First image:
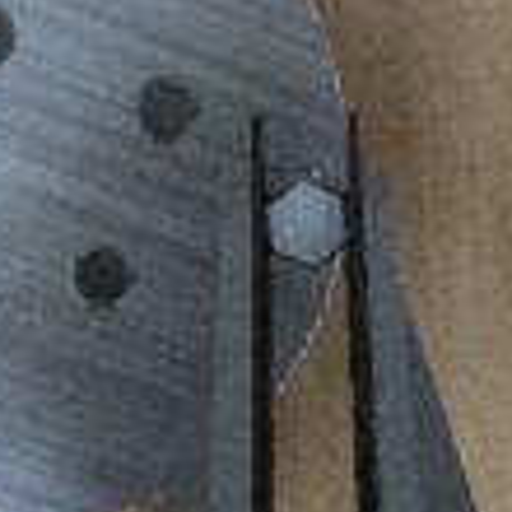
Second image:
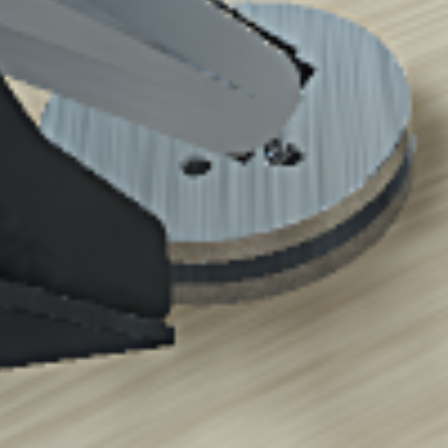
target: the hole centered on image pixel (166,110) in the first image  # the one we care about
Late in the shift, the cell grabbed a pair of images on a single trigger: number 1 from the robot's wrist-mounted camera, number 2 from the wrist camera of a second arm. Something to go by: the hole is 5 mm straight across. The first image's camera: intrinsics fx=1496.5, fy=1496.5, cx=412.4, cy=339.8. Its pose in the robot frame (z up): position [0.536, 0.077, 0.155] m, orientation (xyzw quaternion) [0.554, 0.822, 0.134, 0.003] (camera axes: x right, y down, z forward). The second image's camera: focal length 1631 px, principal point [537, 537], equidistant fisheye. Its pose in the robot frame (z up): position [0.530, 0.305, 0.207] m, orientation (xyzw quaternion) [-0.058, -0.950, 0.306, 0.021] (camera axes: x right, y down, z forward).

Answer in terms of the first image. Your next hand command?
Tilt the gripped fastener's rear end 4.1° to the right, pivoting on its leading end. Shift the gripped fastener 11.8 mm to the left and 6.1 mm toward the top of the picture. Then guide it straight in.
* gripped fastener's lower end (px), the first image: [306, 190]
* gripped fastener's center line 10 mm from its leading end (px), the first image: [307, 207]
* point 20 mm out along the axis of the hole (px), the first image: [163, 129]
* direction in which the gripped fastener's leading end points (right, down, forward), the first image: [-0.07, -0.23, 0.97]
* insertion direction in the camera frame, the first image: [-0.14, -0.22, 0.96]
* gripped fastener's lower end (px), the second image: [277, 159]
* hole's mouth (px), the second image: [288, 155]
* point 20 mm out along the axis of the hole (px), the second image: [276, 67]
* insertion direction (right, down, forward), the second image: [0.00, 0.58, 0.81]
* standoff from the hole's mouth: 10.5 mm
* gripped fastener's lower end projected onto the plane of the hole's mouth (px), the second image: [283, 204]
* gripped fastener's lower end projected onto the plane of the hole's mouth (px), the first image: [298, 175]
